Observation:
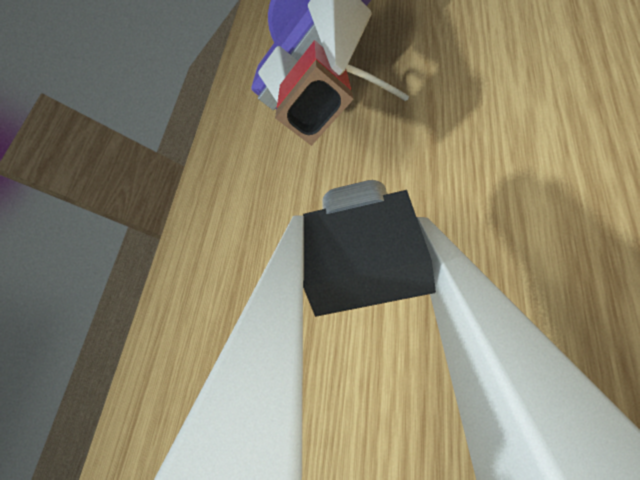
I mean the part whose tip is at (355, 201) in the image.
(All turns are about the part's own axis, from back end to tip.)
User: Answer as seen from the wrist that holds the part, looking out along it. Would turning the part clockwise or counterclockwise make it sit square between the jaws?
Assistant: clockwise
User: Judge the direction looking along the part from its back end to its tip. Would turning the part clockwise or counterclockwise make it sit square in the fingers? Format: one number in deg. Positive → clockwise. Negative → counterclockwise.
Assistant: 17
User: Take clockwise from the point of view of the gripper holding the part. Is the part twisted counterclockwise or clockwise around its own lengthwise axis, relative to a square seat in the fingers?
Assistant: counterclockwise
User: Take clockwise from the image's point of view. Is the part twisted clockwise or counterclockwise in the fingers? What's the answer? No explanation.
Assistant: counterclockwise
